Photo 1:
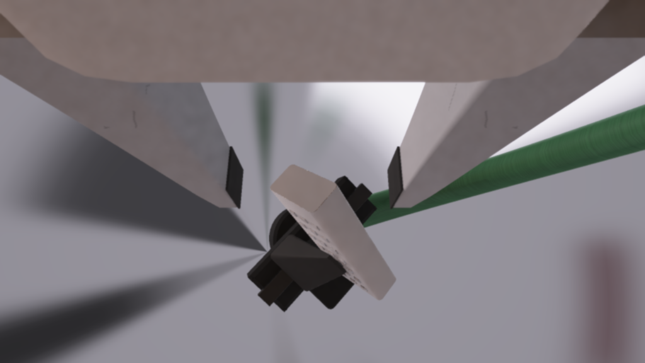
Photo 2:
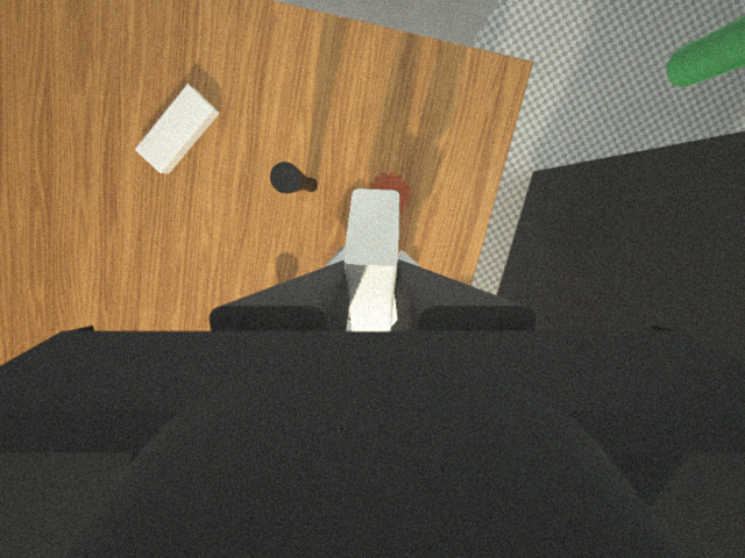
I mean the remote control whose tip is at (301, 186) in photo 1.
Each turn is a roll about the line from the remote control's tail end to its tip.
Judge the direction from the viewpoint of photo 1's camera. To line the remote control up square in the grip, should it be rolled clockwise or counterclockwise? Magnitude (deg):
4 degrees clockwise
